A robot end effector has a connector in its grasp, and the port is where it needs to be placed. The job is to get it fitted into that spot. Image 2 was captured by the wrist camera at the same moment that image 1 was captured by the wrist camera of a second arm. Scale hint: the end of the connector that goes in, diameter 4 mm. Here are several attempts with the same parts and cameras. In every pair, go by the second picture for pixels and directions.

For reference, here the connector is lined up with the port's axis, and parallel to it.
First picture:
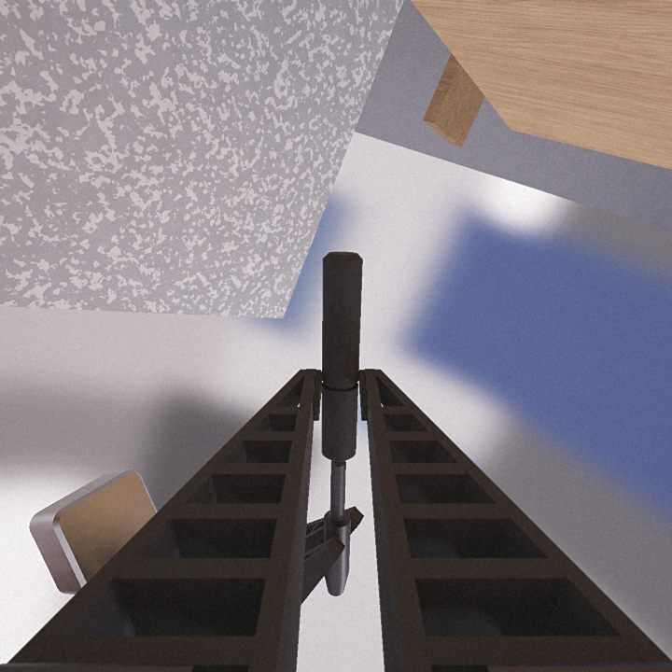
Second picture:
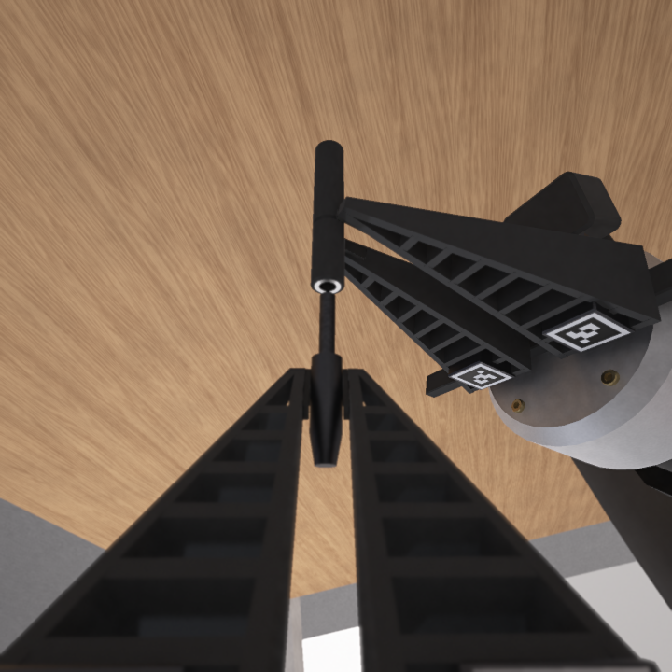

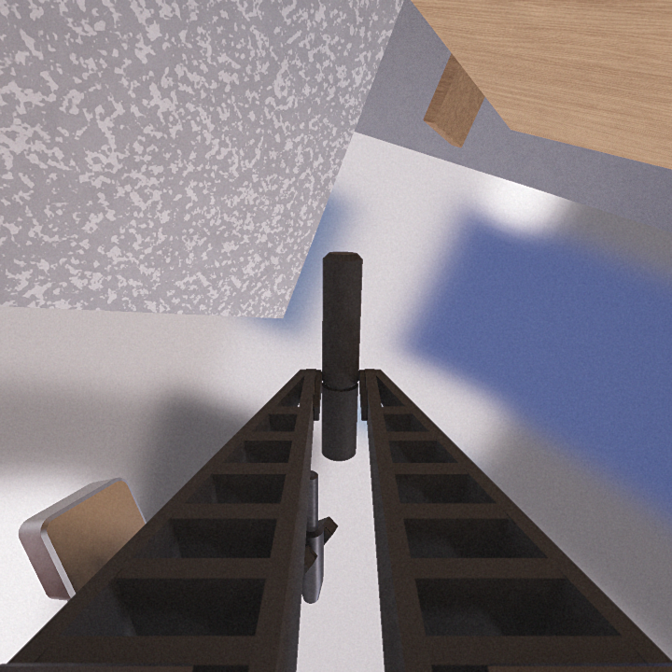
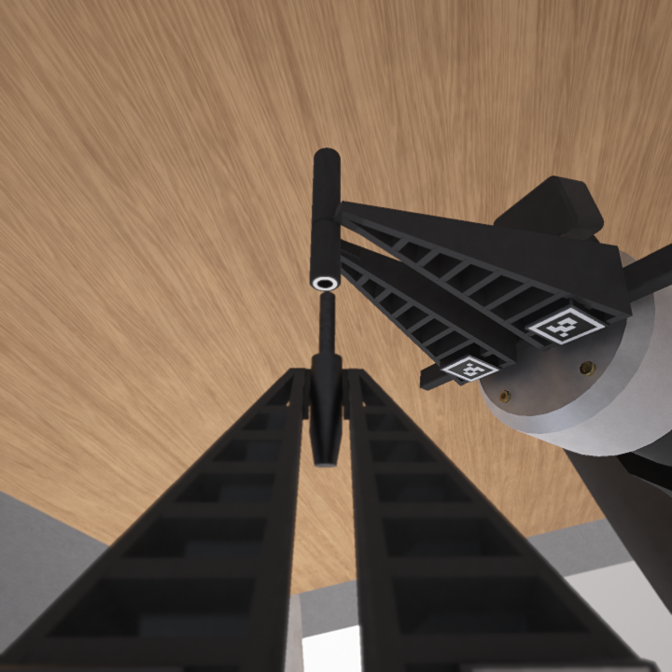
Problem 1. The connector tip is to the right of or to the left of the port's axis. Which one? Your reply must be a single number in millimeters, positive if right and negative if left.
0.7
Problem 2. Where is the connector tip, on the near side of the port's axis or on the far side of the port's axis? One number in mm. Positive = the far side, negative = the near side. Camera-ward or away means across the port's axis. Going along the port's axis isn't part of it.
-7.8
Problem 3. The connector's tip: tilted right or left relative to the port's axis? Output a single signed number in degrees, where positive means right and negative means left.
0
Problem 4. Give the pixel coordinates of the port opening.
(325, 283)
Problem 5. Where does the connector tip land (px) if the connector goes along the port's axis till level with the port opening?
(327, 267)

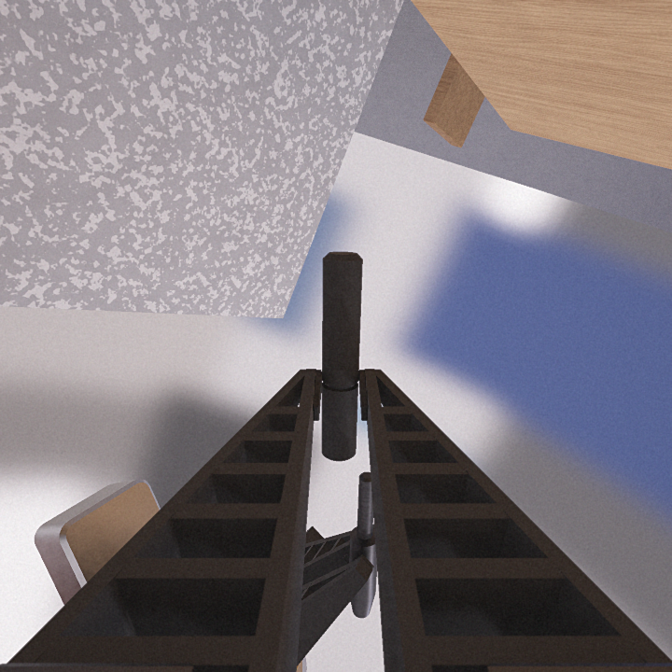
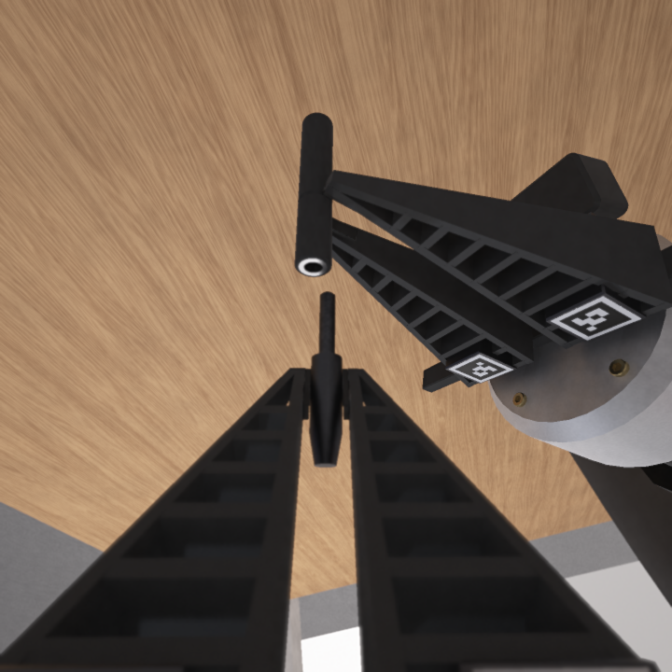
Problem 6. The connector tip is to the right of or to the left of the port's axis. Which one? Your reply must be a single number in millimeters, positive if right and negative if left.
3.7
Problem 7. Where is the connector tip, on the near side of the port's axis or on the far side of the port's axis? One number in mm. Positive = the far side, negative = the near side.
9.3
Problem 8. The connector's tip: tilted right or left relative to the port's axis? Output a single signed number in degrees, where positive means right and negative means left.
0
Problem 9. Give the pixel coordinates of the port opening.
(313, 267)
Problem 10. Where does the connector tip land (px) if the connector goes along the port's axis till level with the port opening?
(327, 289)

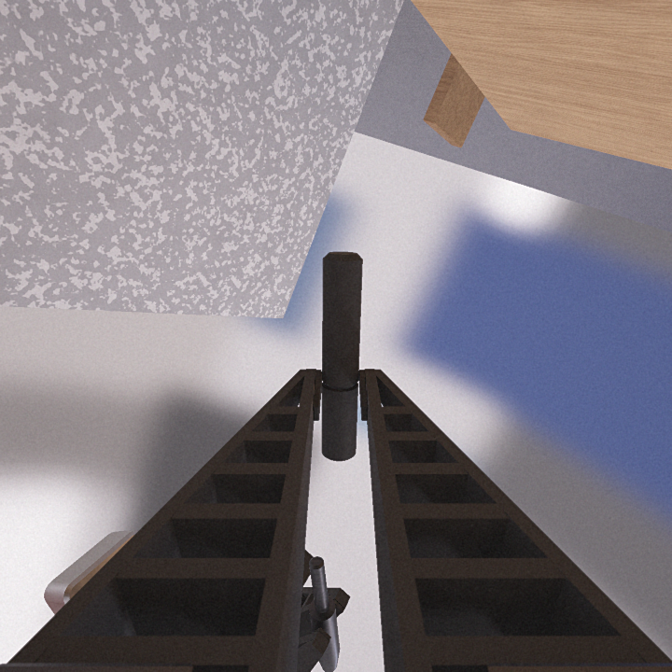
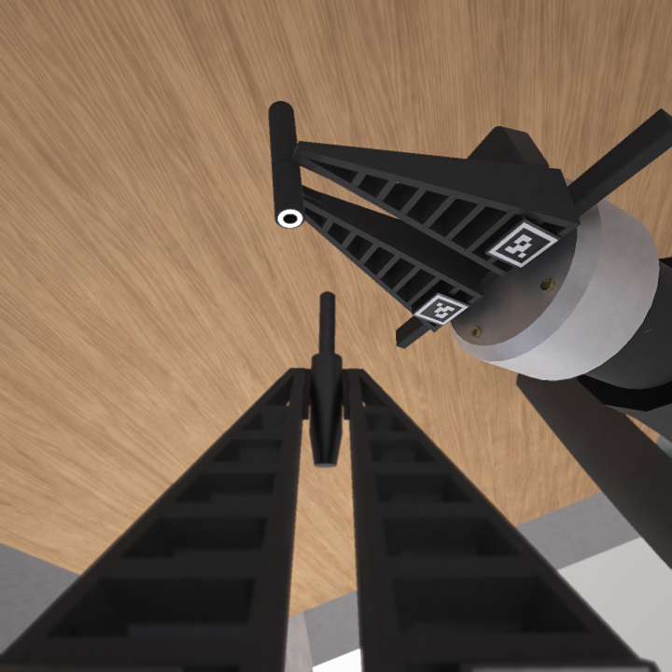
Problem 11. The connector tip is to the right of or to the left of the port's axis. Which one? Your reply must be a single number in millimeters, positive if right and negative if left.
8.0
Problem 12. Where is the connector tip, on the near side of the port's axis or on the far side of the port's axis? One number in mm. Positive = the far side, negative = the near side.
-1.9
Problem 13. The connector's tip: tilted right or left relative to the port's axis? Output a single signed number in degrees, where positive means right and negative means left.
7
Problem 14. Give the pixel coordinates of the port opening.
(290, 218)
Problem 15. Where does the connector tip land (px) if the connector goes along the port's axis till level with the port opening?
(317, 211)

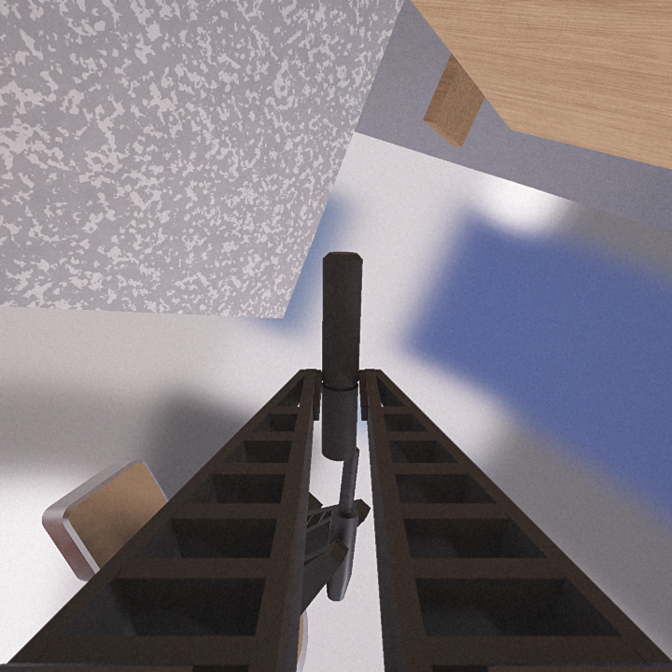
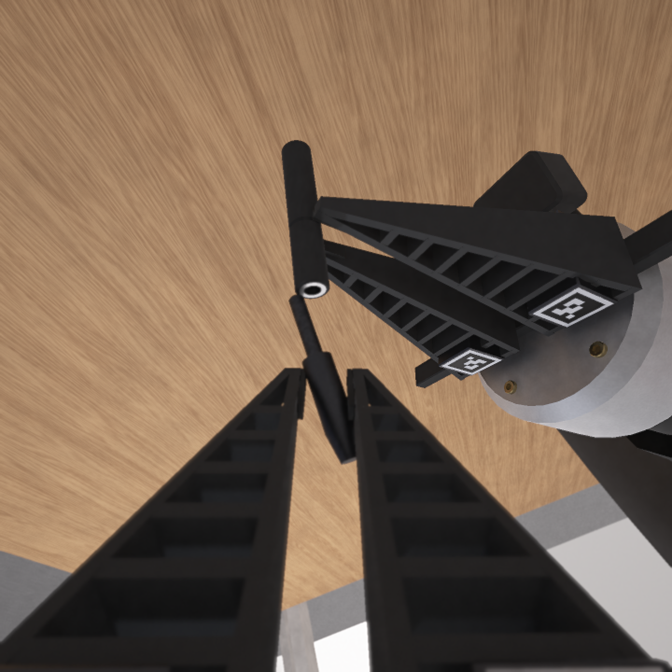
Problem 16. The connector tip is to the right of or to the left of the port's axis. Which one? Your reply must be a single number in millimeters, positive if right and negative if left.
-4.5
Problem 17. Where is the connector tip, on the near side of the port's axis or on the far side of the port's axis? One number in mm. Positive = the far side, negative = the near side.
1.8
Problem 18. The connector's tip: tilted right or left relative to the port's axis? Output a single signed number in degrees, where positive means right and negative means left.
-11
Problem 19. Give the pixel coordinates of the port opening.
(312, 290)
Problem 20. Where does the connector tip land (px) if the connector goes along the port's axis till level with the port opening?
(295, 296)

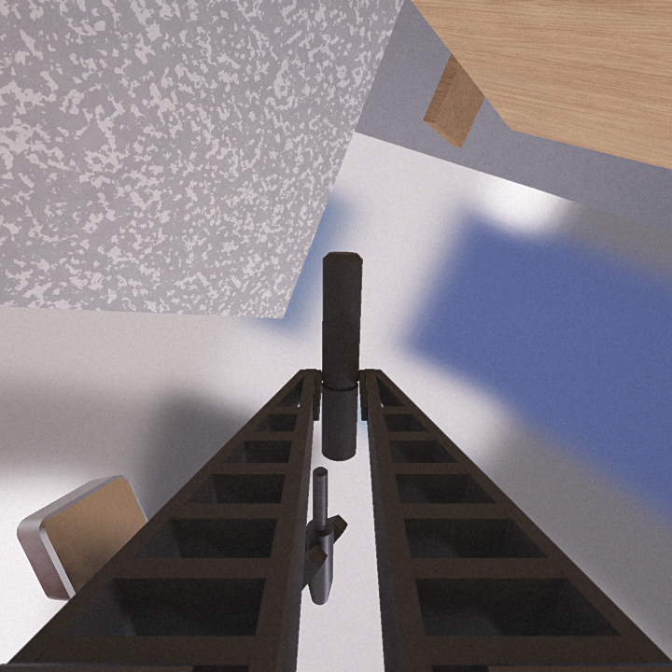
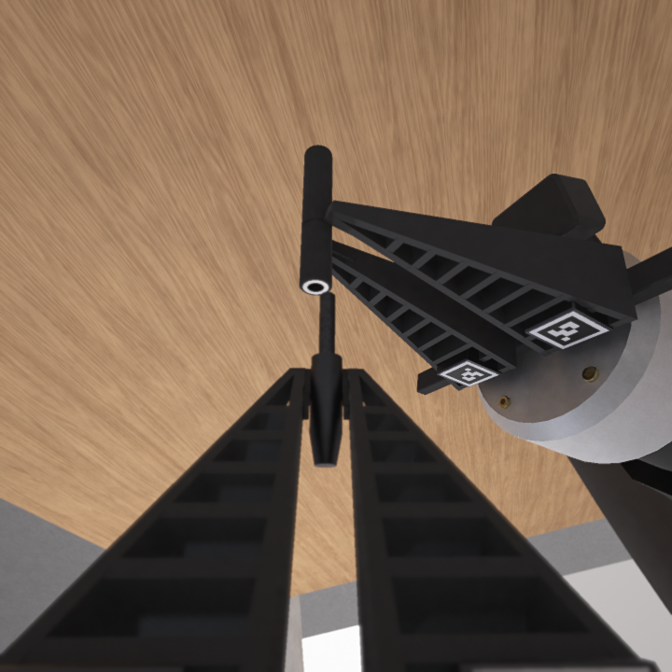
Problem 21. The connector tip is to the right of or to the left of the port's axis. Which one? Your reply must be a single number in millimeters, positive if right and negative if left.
3.1
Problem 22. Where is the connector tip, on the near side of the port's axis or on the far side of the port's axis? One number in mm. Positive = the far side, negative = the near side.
-3.6
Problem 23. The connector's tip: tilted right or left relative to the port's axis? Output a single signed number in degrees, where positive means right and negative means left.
0
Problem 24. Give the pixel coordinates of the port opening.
(315, 287)
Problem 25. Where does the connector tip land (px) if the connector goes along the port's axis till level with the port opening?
(327, 280)
